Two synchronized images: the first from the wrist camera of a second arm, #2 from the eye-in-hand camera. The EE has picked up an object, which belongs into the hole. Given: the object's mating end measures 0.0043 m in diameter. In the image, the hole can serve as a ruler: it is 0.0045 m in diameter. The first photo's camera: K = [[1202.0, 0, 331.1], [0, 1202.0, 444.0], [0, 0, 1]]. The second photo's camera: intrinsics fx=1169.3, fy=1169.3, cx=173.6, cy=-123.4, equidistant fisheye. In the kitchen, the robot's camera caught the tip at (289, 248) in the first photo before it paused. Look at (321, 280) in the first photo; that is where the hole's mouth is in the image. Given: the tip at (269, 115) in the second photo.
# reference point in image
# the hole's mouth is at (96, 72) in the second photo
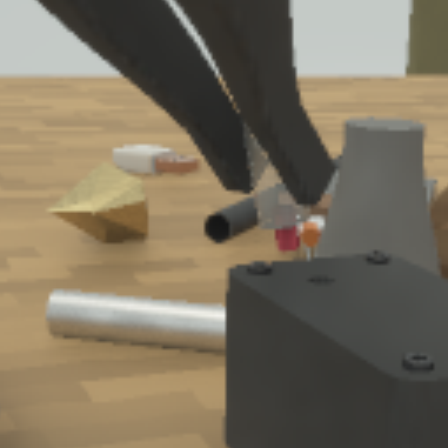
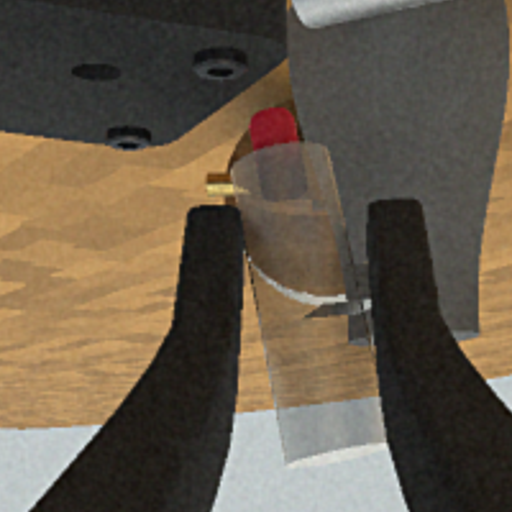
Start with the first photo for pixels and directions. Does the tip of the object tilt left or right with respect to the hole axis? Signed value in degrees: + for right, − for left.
11

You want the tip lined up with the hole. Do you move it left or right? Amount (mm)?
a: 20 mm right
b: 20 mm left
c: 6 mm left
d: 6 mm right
d

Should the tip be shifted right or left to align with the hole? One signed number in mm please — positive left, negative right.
-6

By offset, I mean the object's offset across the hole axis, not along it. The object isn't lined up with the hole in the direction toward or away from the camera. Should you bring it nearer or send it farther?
Nearer

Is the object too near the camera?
No
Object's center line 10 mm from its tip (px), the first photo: (280, 195)
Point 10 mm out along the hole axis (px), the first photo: (323, 222)
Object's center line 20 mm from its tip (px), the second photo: (312, 319)
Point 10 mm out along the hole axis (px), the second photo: (92, 183)
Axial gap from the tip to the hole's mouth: 1 mm
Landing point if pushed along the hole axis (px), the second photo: (269, 105)
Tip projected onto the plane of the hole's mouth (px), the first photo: (289, 254)
